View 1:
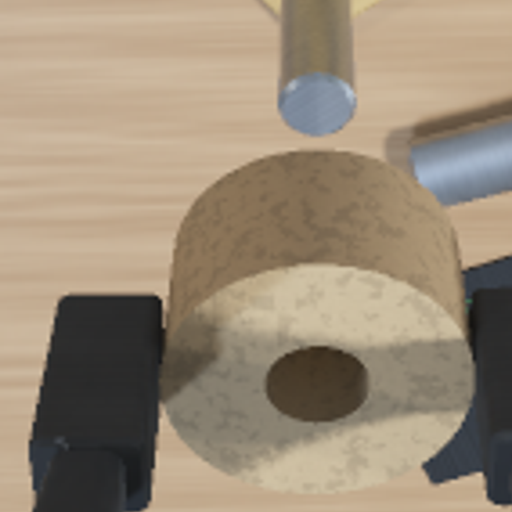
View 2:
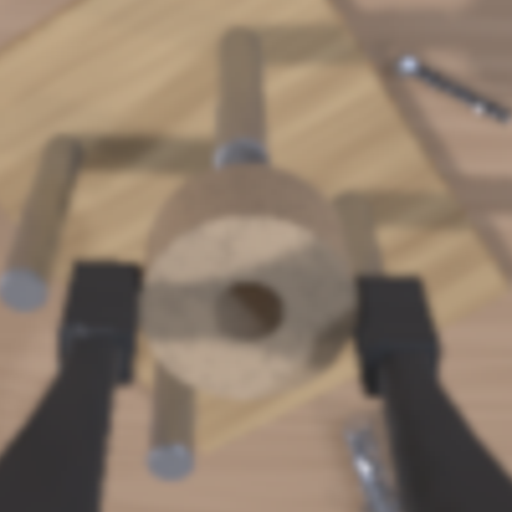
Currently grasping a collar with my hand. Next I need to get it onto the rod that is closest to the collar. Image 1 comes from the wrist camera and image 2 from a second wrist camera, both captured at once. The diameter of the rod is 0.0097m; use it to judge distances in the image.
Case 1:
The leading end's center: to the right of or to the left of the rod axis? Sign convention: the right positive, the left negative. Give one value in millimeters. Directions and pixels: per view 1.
-0.3
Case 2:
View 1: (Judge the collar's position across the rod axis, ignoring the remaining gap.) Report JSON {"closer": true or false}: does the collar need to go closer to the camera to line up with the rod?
{"closer": false}
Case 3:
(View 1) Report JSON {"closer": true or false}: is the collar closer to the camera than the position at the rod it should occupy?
{"closer": true}
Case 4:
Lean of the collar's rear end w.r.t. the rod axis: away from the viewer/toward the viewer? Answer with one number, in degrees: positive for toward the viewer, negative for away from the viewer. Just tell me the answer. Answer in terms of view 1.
0.0
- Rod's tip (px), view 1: (317, 108)
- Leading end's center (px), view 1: (316, 261)
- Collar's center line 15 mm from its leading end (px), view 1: (317, 367)
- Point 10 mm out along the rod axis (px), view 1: (317, 159)
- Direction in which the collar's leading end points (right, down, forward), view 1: [-0.02, -0.47, 0.88]
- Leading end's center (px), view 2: (246, 252)
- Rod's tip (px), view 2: (242, 166)
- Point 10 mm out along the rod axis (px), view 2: (243, 191)
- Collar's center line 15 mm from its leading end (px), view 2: (248, 303)
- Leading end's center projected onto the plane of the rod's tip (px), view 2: (244, 172)
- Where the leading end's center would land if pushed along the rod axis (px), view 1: (314, 100)
